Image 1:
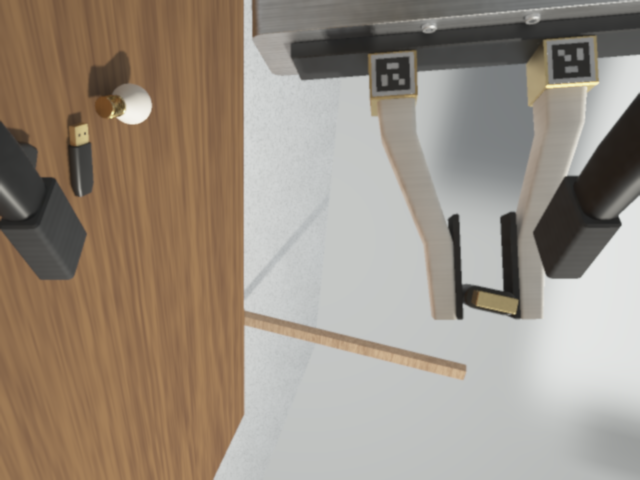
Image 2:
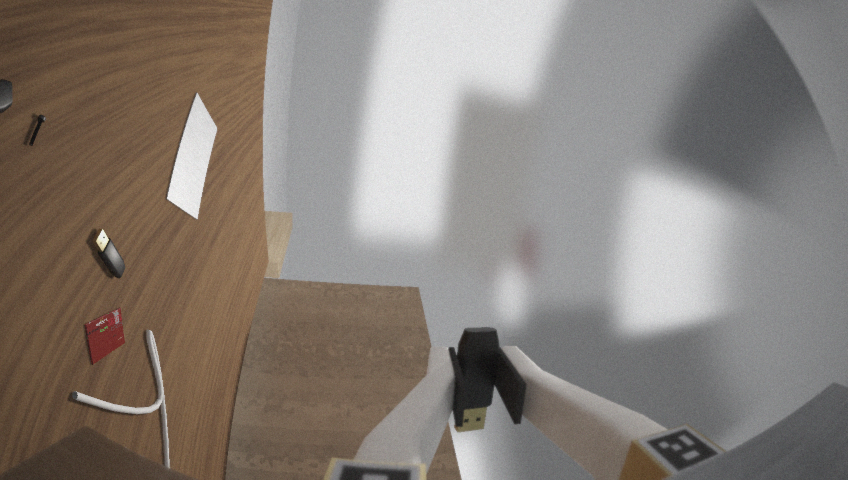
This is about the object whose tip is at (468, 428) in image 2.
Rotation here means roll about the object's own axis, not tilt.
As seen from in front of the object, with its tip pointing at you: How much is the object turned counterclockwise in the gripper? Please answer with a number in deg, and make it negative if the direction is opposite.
-14

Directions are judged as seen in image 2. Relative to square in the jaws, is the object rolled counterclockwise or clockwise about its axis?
Counterclockwise
